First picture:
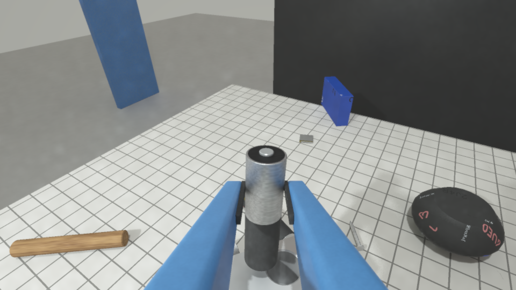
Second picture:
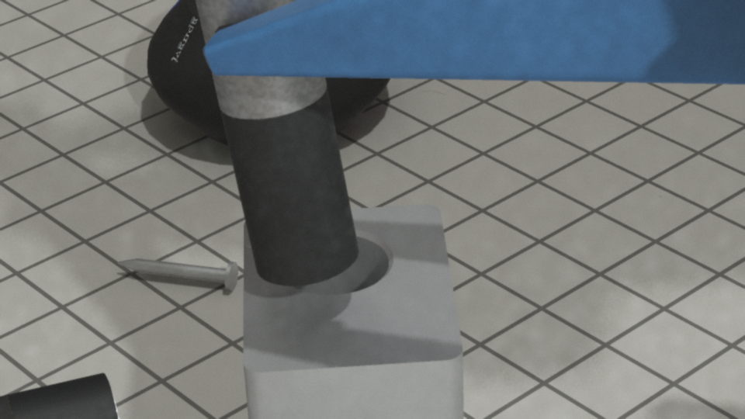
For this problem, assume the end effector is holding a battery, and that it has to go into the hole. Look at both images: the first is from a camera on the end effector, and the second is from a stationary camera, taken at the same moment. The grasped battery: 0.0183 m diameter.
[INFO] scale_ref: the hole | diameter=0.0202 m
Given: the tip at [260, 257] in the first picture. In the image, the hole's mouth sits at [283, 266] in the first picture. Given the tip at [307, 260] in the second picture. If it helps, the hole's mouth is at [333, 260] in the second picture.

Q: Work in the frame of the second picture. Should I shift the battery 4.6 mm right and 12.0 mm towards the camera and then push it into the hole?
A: No. That move goes the wrong way. Tilt the battery's upper end 7 deg right and 6 deg towards the camera, pivoting on its tip. Move the battery 4.6 mm right and 12.0 mm away from the camera. Then guide it straight in.
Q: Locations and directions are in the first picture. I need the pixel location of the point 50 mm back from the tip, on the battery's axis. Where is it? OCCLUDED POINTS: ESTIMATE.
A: [264, 181]
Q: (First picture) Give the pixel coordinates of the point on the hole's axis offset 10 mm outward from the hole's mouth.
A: [284, 256]
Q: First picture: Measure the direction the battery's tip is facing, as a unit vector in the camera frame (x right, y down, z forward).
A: [-0.04, 0.89, 0.45]
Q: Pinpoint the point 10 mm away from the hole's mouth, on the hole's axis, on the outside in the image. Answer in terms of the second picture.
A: [331, 214]
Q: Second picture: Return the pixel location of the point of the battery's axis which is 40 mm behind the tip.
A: [263, 51]
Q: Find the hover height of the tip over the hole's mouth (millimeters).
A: 8.3 mm
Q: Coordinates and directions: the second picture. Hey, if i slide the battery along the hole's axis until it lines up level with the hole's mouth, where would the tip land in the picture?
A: [310, 299]
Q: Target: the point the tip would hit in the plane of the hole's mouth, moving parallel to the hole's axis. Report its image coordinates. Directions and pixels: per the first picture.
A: [261, 265]
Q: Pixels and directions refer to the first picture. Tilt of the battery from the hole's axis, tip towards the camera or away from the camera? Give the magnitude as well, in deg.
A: Towards, 9 deg
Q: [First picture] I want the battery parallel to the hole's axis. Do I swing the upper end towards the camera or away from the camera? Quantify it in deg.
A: Towards, 9 deg
